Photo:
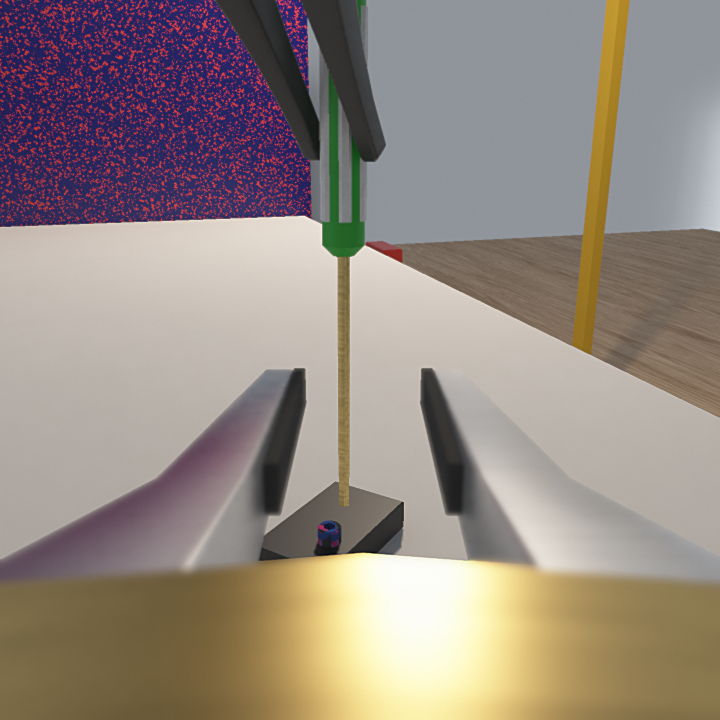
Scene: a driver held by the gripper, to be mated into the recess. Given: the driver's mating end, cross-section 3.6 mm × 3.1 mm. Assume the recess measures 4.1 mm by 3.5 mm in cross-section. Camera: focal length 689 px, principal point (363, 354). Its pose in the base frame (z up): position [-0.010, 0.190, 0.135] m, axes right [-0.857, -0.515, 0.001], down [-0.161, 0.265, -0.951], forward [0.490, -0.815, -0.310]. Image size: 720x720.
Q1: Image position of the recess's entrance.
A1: (329, 526)

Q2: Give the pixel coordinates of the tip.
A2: (344, 504)

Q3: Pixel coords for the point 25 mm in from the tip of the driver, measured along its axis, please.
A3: (343, 432)

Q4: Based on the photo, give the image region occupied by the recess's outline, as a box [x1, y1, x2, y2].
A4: [323, 522, 335, 529]

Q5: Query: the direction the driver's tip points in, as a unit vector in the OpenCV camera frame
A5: [-0.01, 0.96, 0.29]

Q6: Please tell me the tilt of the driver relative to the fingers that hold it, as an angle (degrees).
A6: 36.1

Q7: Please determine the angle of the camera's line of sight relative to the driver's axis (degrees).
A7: 60.9

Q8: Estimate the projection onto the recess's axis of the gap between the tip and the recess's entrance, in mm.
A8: 5.4

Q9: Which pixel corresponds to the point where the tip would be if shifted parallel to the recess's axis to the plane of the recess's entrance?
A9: (344, 519)

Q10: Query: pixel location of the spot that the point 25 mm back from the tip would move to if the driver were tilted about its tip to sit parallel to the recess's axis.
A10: (343, 433)

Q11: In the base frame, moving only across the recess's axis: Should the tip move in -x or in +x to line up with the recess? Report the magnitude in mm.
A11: 1.9 mm +x

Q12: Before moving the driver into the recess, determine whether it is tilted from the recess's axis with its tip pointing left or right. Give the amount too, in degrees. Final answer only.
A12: 0.3° left

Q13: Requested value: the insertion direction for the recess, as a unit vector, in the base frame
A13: [0.00, 0.00, -1.00]

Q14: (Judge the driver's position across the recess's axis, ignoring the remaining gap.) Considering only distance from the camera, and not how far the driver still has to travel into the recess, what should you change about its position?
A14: Move it closer to the camera

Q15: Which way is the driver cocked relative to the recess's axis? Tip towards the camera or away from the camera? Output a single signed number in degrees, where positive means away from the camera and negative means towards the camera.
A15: -1.2

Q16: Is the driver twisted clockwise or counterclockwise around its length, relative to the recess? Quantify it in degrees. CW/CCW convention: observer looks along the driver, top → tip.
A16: Unclear from this view: somewhere between 12.0° clockwise and 26.0° counterclockwise. A closer look or another angle would help.

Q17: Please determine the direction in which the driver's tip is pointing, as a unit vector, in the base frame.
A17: [-0.01, 0.02, -1.00]

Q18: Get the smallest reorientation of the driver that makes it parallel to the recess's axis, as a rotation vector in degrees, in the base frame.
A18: [-1, 0, 0]
